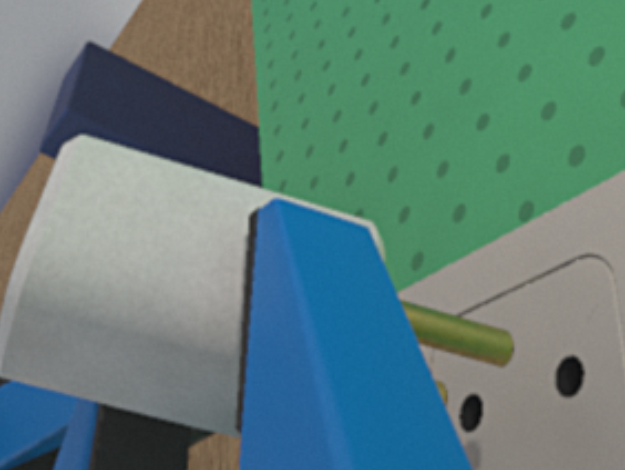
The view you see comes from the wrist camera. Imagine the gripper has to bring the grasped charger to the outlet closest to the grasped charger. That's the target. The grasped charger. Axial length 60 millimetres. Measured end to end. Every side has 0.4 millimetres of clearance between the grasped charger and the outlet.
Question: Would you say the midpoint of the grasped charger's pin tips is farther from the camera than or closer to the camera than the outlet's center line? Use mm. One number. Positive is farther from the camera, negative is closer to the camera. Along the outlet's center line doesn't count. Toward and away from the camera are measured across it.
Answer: 0.0
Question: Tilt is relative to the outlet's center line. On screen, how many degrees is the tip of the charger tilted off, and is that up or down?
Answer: 7.6°, up
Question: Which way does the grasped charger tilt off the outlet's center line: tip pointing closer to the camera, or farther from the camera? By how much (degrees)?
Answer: closer, 12.5°
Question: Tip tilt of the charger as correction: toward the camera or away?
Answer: As correction, the tip should be tilted 12.5° away from the camera.
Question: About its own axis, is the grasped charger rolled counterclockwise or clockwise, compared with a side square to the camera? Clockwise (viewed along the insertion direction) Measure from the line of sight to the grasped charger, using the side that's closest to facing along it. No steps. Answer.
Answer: counterclockwise
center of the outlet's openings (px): (517, 395)
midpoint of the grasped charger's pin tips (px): (473, 376)
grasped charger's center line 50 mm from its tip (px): (109, 274)
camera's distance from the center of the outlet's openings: 13.3 cm
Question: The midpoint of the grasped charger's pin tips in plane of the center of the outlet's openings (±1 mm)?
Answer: no
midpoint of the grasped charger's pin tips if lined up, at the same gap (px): (473, 375)
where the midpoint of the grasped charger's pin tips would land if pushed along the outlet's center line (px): (517, 396)
